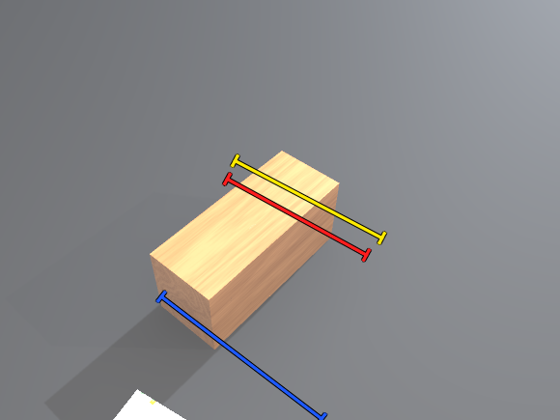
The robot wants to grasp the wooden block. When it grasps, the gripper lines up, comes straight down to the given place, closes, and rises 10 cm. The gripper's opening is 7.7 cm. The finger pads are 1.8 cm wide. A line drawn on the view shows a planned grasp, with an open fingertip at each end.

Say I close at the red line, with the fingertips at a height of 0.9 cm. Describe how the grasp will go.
It's held firmly, and lifts cleanly.
